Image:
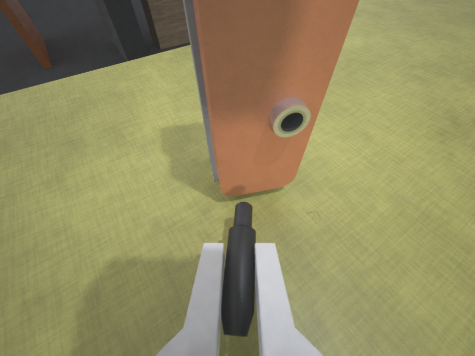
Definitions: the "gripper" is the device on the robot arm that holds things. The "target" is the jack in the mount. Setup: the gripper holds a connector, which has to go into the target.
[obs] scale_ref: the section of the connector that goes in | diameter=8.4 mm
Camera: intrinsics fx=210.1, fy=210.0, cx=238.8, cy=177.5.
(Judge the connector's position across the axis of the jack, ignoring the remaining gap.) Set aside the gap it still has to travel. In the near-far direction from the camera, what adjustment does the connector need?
Move it nearer the camera.
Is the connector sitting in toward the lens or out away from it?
out
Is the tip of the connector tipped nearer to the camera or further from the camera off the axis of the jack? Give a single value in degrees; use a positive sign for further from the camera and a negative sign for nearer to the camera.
8
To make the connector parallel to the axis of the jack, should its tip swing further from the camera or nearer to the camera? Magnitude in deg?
nearer, 8°
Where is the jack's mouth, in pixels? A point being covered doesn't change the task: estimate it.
(291, 122)
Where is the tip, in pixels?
(244, 204)
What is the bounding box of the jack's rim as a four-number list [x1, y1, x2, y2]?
[280, 112, 303, 131]
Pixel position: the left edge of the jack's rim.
(280, 127)
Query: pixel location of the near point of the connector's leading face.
(242, 201)
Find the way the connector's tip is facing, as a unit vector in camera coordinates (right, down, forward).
[0.07, -0.77, 0.63]
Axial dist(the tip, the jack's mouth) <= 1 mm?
no
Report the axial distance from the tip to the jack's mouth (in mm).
9.4 mm
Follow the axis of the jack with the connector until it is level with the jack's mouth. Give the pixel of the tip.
(239, 189)
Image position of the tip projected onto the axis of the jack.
(301, 139)
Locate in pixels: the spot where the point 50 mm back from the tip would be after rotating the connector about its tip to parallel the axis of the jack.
(278, 327)
